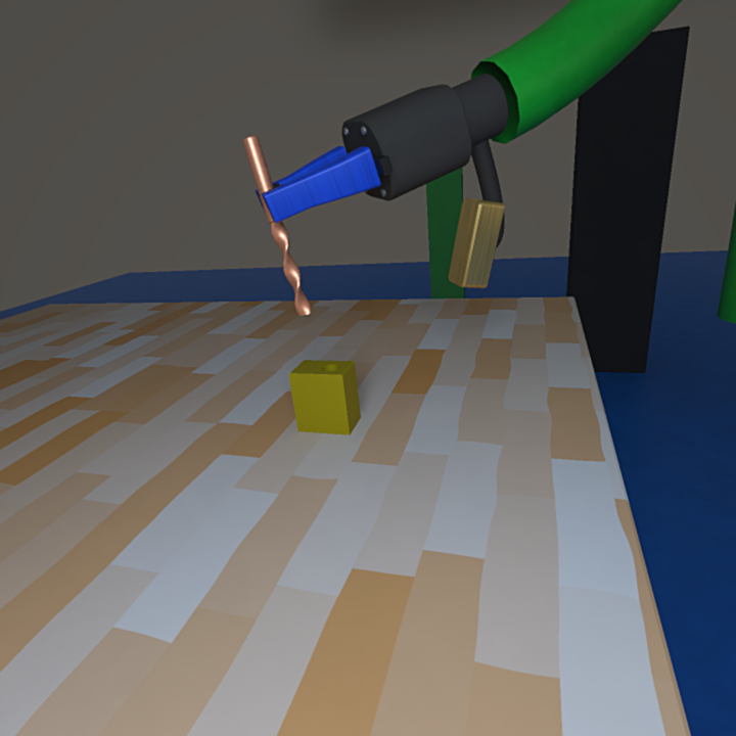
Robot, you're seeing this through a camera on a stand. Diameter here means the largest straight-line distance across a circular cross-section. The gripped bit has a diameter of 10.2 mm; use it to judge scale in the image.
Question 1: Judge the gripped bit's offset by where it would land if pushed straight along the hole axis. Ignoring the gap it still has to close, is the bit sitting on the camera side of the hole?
Yes
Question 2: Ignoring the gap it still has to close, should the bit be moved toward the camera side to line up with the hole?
No
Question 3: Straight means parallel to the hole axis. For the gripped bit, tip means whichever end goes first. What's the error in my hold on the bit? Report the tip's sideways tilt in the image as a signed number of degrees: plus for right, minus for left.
9°
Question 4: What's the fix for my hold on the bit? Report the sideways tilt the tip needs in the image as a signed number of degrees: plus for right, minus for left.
-9°
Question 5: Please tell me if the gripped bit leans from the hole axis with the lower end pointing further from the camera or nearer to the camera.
Nearer
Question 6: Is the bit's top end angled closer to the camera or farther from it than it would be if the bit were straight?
It's angled farther from the camera.
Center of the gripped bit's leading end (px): [305, 314]
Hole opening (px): [330, 367]
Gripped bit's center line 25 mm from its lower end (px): [294, 279]
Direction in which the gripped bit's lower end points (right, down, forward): [0.26, 0.91, 0.32]
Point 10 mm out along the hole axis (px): [329, 355]
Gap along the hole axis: 44.2 mm
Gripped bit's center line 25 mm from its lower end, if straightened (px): [299, 278]
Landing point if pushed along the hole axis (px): [313, 372]
